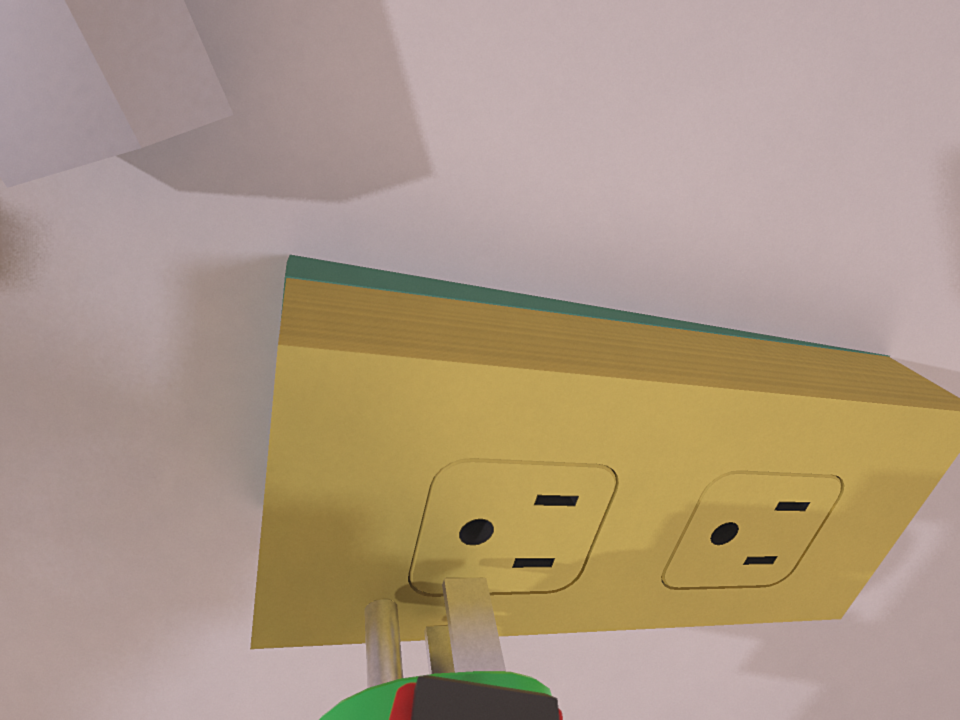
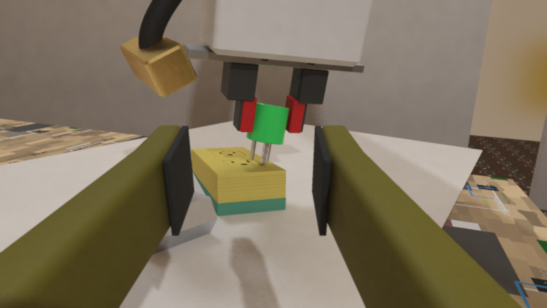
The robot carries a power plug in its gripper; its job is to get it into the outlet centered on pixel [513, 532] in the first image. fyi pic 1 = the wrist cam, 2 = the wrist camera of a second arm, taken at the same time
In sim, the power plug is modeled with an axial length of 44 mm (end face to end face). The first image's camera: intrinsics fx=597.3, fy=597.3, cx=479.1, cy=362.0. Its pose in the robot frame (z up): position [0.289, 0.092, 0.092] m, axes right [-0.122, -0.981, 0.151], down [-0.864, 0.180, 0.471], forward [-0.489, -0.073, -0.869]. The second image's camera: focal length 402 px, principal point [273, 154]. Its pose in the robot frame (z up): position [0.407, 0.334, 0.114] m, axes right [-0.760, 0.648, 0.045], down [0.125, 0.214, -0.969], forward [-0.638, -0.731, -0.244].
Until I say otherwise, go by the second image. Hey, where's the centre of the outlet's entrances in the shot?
[242, 162]

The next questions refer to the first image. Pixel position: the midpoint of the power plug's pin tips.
[420, 604]

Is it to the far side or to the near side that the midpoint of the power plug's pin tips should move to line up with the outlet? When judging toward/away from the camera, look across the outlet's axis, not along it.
Near side

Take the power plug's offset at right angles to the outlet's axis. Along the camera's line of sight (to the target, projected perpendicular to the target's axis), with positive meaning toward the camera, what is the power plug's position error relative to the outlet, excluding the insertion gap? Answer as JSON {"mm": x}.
{"mm": -5.8}

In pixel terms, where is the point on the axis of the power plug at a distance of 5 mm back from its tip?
[424, 636]

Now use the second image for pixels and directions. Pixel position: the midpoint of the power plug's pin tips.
[261, 161]

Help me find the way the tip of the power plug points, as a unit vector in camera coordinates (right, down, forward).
[-0.17, 0.98, 0.12]

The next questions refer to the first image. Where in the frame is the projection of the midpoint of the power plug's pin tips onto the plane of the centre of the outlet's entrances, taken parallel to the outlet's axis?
[417, 589]

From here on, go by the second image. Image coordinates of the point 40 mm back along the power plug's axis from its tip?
[269, 110]

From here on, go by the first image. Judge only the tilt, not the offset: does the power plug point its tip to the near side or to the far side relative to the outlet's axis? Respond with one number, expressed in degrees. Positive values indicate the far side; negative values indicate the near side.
-8

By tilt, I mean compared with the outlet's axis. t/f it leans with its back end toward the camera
false

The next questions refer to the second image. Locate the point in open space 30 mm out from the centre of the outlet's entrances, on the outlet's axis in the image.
[242, 125]

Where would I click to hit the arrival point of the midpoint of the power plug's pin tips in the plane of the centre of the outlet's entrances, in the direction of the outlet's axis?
[261, 165]

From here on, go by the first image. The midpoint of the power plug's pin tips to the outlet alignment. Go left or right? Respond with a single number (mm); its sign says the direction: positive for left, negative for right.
-16.1

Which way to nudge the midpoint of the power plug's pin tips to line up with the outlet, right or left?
Right

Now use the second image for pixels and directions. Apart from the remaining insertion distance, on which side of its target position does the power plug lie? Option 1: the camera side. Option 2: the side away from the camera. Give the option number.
1

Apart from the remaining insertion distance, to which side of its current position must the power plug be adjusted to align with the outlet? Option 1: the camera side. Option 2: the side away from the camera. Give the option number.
2
